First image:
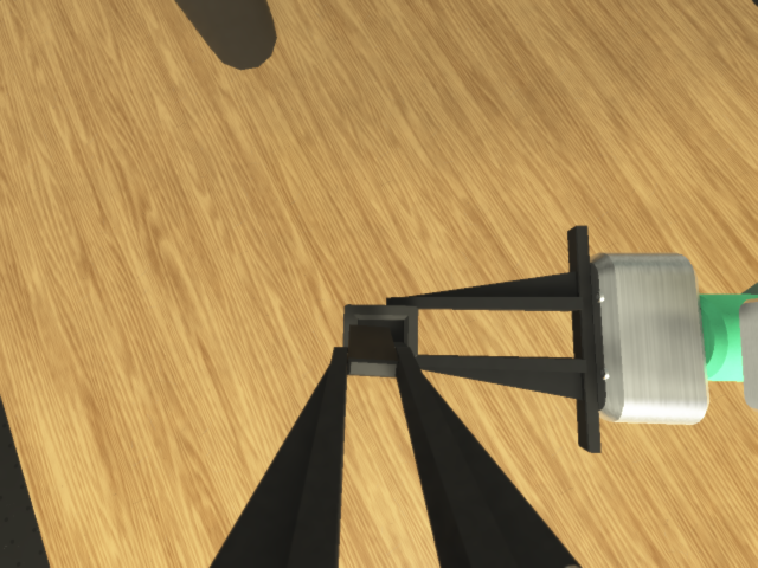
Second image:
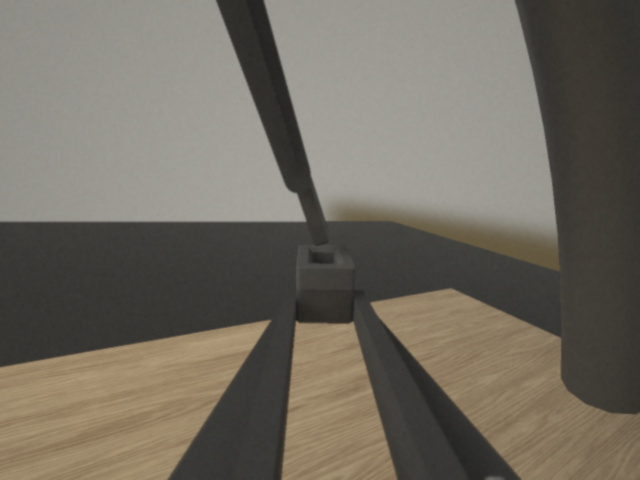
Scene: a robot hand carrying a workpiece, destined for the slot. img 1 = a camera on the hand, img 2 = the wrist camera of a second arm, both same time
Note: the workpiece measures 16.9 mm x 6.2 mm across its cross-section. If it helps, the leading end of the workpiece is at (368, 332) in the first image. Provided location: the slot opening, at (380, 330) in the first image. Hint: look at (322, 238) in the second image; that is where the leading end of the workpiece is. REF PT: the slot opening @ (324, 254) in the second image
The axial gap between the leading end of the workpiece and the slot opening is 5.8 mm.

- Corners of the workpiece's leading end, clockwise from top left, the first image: (351, 326), (386, 328), (385, 337), (351, 335)
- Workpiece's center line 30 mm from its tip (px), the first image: (372, 359)
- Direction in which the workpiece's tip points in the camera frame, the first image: [-0.07, -0.19, 0.98]
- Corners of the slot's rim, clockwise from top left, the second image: (312, 248), (334, 248), (338, 262), (312, 262)
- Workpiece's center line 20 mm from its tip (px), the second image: (308, 195)
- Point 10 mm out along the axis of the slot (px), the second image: (325, 232)
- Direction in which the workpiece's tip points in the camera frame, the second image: [0.30, 0.90, 0.31]
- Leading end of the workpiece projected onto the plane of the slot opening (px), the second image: (322, 251)
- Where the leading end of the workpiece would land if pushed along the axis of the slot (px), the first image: (369, 332)
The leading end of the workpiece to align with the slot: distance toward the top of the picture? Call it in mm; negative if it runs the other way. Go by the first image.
0.7
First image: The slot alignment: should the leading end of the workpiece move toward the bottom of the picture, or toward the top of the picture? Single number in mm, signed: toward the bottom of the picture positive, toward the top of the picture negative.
-0.7
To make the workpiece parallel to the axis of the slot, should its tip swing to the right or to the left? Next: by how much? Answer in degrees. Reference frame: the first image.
Right, 4°
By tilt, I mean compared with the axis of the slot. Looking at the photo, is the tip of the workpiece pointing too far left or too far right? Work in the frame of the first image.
It's pointing too far left.
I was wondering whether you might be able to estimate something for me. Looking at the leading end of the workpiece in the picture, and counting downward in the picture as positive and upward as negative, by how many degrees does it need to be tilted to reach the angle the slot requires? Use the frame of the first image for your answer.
+19°
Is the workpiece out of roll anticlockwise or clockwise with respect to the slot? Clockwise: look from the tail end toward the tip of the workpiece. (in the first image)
Clockwise
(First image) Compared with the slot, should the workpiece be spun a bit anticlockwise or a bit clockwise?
anticlockwise
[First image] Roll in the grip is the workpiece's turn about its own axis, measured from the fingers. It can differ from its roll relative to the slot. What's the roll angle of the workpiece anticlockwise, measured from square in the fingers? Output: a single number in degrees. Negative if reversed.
-4
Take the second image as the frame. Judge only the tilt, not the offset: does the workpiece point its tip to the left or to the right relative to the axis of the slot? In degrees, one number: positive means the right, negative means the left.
19
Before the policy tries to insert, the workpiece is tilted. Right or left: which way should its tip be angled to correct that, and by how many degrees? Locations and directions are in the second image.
Left, 19 degrees
